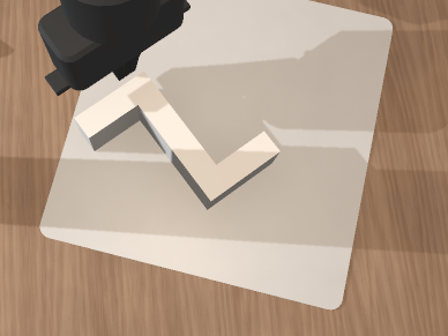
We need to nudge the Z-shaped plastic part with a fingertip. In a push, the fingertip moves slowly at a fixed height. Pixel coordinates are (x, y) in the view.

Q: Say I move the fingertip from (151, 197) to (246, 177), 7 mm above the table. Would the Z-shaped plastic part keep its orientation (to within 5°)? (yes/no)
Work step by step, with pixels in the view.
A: In the view, it goes mostly right.
The center of mass is at (176, 141). Projected to the push's height, it's at (175, 145).
The push's line passes below the center of mass.
Pushing right, below the center of mass, turns it counterclockwise.
Answer: no
